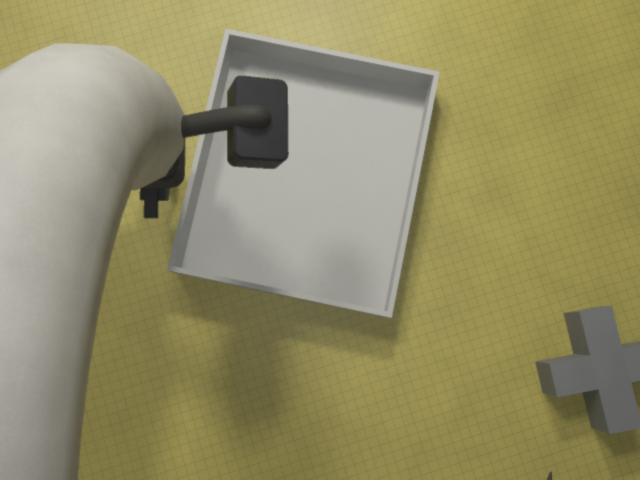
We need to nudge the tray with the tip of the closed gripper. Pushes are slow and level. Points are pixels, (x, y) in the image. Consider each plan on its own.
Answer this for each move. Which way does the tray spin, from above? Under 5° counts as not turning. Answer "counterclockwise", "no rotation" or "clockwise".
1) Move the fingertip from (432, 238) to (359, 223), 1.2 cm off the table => clockwise
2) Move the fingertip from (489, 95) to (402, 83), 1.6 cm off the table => counterclockwise
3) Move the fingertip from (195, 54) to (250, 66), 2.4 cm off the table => clockwise
